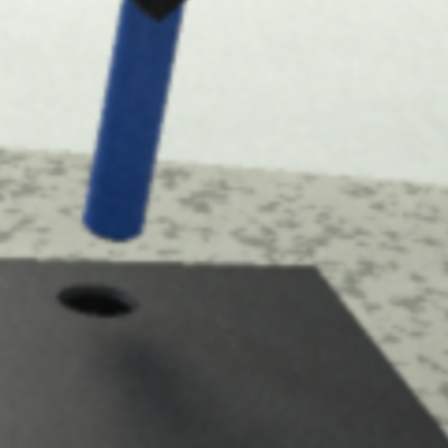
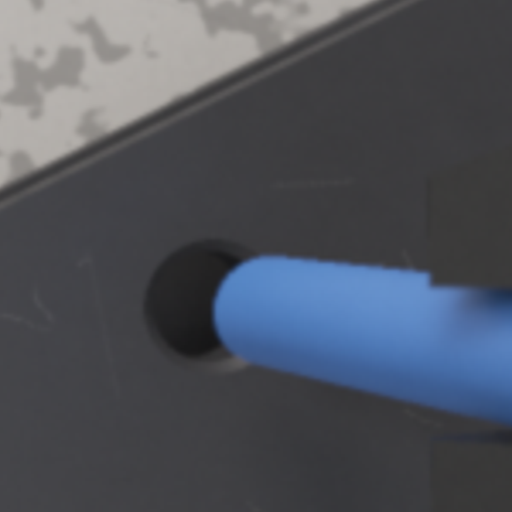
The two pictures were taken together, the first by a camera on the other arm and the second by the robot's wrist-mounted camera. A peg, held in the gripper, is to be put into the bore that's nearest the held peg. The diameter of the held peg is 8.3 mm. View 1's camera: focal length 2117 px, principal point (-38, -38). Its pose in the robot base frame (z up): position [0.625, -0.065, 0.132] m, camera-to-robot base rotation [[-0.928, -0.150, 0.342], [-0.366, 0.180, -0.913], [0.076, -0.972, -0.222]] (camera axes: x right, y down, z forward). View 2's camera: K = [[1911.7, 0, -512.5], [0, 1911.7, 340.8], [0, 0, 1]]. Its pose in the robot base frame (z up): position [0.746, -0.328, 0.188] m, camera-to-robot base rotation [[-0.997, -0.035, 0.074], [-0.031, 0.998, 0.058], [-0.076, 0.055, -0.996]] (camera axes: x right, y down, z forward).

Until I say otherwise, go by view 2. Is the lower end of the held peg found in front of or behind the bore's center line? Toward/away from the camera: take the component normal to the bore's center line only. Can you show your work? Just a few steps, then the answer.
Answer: View 2: tip at (263, 310), bore at (212, 306)
View 1: tip at (111, 231), bore at (98, 300)
Let g be the gap along the axis, d the offset away from view 2's camera, and s the offset downward in view 2
s ≈ -0.2 mm
In view 2 it looks 3.7 mm out along the axis: 0.28 g + 0.96 d = 3.7
In view 1 it looks 9.2 mm out along the axis: 0.93 g - 0.13 d - 0.34 s = 9.2
Solving: g = 10.0 mm, d = 1.0 mm
=> behind
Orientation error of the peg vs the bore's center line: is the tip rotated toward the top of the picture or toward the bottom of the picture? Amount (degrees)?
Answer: up, 1°
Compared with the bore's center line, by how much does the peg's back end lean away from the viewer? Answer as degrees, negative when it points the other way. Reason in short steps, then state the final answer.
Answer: If it were straight, the peg would be seen about 18° from end-on
It's seen about 23° from end-on
Its back end leans 23 - 18 = 5° away from the viewer, so its tip points toward the viewer
=> +5
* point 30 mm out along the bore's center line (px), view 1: (118, 86)
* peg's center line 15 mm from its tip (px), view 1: (130, 127)
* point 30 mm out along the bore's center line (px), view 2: (348, 323)
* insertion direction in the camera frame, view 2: [0.08, -0.06, 1.00]
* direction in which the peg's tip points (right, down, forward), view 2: [-0.01, -0.09, 1.00]
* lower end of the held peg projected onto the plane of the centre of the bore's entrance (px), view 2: (223, 305)
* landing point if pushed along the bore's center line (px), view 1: (104, 301)
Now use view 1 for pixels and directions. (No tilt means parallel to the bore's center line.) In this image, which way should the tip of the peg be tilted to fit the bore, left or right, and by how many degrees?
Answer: Right, 4 degrees
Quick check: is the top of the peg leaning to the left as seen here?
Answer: No.
